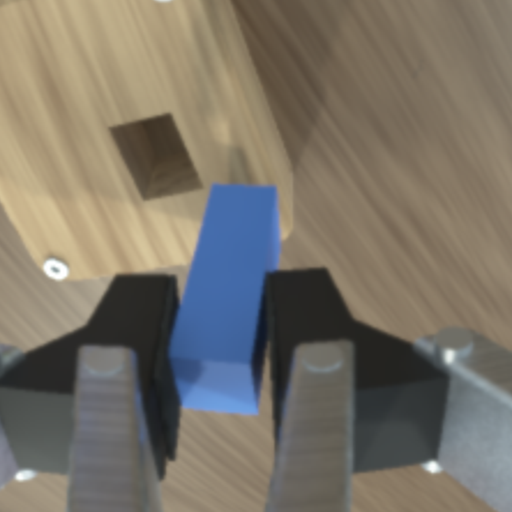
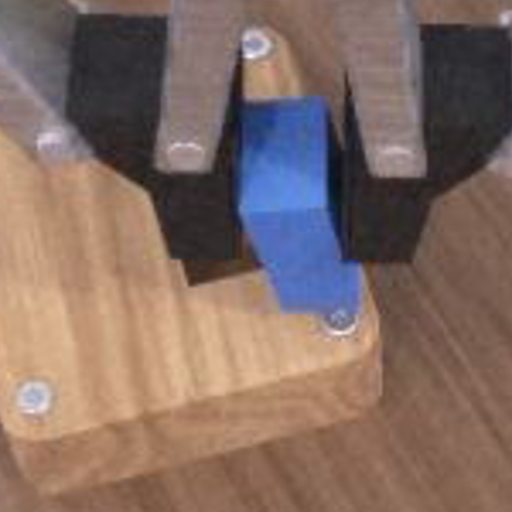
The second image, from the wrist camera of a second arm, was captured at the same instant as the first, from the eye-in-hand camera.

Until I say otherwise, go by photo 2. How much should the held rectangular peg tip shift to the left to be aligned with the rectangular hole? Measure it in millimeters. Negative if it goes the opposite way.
14.2

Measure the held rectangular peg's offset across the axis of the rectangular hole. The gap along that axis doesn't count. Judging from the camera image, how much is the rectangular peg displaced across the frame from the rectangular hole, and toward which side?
14.2 mm toward the right

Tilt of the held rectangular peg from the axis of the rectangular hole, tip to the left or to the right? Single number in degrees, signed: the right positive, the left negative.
6

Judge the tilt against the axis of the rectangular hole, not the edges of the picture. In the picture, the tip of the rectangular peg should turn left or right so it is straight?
left

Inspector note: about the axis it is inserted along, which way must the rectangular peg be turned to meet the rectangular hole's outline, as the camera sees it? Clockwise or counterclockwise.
counterclockwise

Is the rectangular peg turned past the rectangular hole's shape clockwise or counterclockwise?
clockwise

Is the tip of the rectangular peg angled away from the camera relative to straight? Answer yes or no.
yes

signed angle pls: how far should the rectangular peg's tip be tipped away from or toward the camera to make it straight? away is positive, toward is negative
-8°

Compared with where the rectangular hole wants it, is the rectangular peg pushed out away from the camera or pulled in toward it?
Pulled in

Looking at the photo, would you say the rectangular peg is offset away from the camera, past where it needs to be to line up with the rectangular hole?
No
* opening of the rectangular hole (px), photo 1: [156, 158]
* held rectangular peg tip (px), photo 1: [247, 216]
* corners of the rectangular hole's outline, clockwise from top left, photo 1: [108, 127], [170, 112], [204, 188], [143, 201]
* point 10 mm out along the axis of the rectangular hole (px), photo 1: [145, 190]
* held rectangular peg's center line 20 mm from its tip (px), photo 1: [230, 308]
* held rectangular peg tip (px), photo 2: [322, 259]
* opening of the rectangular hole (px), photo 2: [216, 230]
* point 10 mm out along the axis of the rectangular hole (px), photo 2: [209, 192]
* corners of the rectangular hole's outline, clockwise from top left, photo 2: [163, 194], [242, 175], [270, 267], [188, 287]
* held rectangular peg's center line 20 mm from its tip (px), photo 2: [300, 201]
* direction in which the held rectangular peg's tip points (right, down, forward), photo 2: [0.09, 0.36, 0.93]
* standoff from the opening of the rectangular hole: 5.5 mm
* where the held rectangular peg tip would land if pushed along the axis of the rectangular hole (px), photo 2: [324, 280]
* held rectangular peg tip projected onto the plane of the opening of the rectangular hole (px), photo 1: [249, 198]
